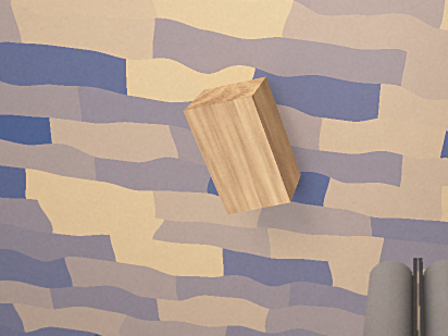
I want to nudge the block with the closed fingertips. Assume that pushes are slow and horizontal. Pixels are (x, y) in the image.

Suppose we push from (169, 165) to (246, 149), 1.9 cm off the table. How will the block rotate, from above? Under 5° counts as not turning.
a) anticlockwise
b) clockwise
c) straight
c
